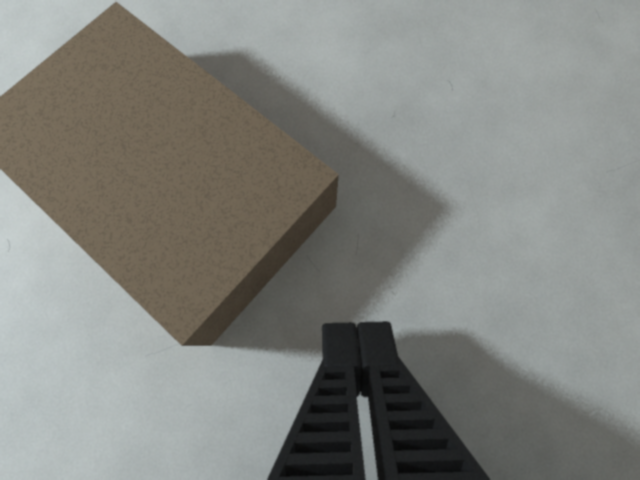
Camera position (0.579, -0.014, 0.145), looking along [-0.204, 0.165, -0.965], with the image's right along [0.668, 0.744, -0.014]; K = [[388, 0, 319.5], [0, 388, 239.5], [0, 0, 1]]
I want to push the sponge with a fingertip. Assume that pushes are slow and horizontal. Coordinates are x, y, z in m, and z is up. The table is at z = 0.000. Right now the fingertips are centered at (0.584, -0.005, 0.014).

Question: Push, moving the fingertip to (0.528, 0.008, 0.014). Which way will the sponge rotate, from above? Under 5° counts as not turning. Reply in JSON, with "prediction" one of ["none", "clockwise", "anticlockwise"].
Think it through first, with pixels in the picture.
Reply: The push goes from (355, 338) to (276, 193).
In the picture, it goes mostly up.
The center of mass is at (163, 171).
The push's line passes right of the center of mass.
Pushing up, right of the center of mass, turns it counterclockwise.
Answer: {"prediction": "anticlockwise"}

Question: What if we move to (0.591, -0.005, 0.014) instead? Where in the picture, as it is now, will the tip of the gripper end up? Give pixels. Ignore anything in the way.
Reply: (370, 354)

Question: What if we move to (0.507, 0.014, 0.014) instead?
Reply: (252, 145)
